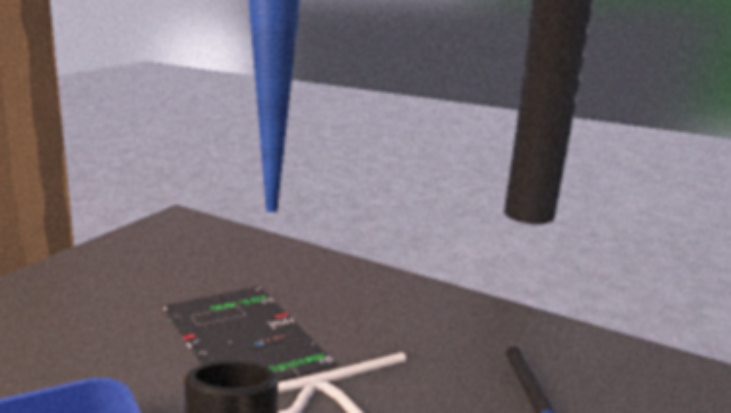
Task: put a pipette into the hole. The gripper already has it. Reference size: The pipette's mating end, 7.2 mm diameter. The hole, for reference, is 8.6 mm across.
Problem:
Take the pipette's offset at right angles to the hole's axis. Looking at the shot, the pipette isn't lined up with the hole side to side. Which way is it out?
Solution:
Right

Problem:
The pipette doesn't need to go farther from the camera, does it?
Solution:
No, it doesn't.

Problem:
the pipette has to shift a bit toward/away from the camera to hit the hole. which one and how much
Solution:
toward, 3.8 mm

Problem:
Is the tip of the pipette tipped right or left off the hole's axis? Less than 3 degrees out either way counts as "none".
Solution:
none

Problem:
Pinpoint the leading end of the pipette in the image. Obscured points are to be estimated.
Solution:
(271,211)

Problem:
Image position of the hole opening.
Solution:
(231,374)

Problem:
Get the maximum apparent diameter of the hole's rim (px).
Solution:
73 px

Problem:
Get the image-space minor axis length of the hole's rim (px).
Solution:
25 px

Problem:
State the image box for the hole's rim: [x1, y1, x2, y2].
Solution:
[195, 362, 268, 387]

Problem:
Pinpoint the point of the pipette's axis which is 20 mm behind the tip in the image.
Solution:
(273,41)

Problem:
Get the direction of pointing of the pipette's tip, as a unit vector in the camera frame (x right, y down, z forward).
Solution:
[-0.01, 0.99, 0.11]

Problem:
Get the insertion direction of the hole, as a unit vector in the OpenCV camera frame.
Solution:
[-0.01, 0.99, 0.11]

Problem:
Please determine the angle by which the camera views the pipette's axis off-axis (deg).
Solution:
84 degrees

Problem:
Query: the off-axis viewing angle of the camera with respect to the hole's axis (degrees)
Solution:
71 degrees

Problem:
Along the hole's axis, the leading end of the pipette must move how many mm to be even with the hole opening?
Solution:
18.9 mm

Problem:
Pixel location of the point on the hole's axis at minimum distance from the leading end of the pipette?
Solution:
(232,214)

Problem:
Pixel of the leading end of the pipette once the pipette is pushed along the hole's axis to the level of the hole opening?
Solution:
(269,364)

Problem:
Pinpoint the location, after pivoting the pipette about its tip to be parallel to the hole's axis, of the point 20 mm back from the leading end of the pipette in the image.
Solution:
(273,41)
